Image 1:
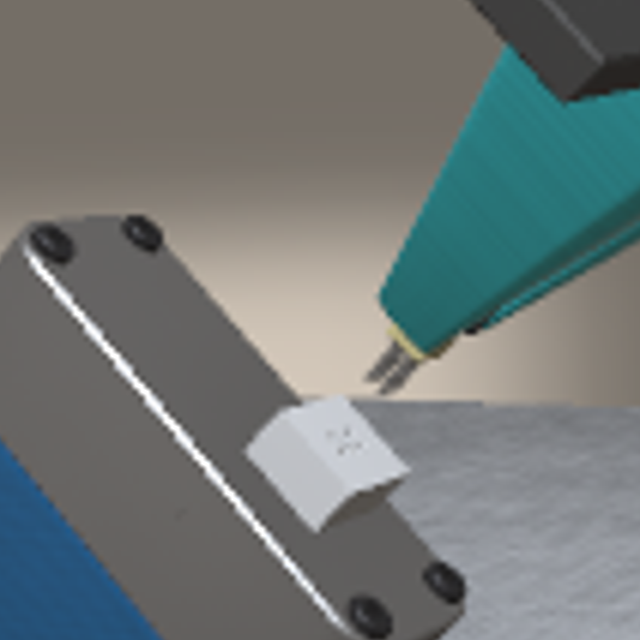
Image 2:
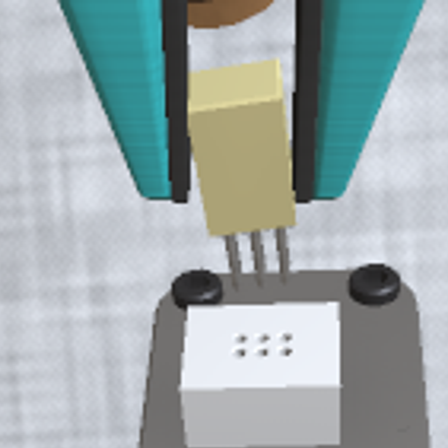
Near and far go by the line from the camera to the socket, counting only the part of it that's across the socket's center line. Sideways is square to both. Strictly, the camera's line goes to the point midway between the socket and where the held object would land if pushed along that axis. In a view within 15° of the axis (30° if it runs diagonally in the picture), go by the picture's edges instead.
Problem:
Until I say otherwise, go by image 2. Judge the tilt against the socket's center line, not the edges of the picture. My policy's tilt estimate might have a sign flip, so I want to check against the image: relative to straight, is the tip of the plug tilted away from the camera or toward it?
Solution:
The tip is tilted away from the camera.

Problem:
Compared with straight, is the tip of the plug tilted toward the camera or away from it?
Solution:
The tip is tilted 5° away from the camera.

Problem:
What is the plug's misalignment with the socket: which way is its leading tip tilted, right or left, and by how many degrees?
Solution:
Right, 5 degrees

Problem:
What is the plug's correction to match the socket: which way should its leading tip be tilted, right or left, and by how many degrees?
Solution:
Left, 5 degrees

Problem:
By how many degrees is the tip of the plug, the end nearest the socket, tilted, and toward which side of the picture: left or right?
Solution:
5° to the right

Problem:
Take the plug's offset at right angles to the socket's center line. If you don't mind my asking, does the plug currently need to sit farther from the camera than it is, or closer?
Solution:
farther

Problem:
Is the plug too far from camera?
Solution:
No

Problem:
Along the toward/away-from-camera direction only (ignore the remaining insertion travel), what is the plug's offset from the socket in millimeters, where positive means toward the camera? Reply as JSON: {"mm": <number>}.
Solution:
{"mm": 1.9}
